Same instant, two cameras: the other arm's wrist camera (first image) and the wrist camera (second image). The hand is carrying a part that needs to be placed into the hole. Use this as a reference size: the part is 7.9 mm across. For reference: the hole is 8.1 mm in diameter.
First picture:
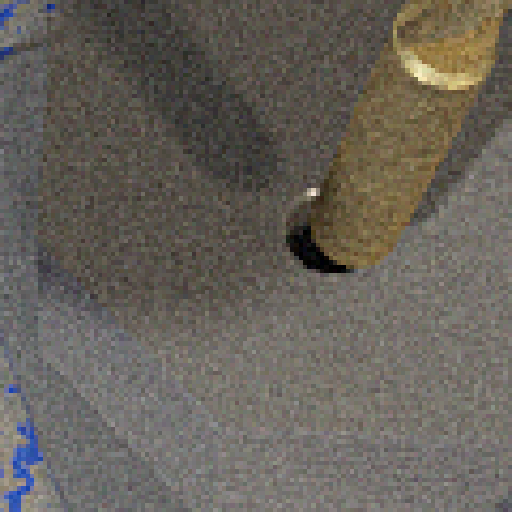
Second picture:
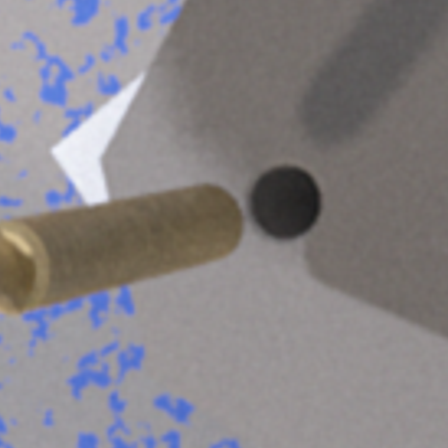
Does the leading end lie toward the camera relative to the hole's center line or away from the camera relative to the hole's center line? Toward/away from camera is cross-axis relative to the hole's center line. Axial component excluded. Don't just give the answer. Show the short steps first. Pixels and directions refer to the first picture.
The first picture: leading end at [352, 228], hole at [329, 230]
The second picture: leading end at [212, 221], hole at [284, 202]
Let g be the gap along the axis, d the offset away from the first picture's camera, and s the offset to the right in the first picture
s ≈ 2.0 mm
In the first picture it looks 0.6 mm out along the axis: 0.5 g + 0.87 d - 0.01 s = 0.6
In the second picture it looks 7.1 mm out along the axis: 0.32 g - 0.94 d - 0.14 s = 7.1
Solving: g = 9.4 mm, d = -4.7 mm
Final answer: toward
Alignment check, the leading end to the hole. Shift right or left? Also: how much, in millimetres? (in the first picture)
left, 2.0 mm
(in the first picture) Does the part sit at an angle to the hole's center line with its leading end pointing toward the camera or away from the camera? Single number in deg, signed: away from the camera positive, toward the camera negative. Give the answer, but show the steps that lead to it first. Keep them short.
Leading end at [352, 228]
30 mm back along its center line: [424, 80]
If it were straight, that would be at [387, 35]
The difference has a component of 34.7 px toward the camera
At about 10.73 px/mm, that's 34.7 / 10.73 = 3.2 mm
Its back end leans asin(3.2 / 30) = 6° that way, so its leading end points away from the camera
Final answer: +6
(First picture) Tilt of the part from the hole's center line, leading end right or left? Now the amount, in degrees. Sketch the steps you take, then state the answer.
Leading end at [352, 228]
30 mm back along its center line: [424, 80]
If it were straight, that would be at [387, 35]
The difference has a component of 44.1 px right
At about 13.16 px/mm, that's 44.1 / 13.16 = 3.4 mm
Its back end leans asin(3.4 / 30) = 7° that way, so its leading end points left
Final answer: left, 7°
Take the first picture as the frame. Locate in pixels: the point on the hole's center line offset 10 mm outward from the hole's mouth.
[338, 175]
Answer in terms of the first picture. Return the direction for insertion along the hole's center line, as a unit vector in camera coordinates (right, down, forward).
[0.01, 0.67, 0.75]
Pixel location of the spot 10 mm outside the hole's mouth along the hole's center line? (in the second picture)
[252, 199]
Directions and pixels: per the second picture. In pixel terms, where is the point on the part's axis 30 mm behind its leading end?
[54, 257]
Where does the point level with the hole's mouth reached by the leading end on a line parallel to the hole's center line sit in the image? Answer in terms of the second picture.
[243, 223]
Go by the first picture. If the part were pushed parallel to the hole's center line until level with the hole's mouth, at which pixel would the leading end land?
[342, 279]
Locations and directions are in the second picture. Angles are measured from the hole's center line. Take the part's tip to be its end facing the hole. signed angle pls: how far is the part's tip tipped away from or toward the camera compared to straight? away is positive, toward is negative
-5°
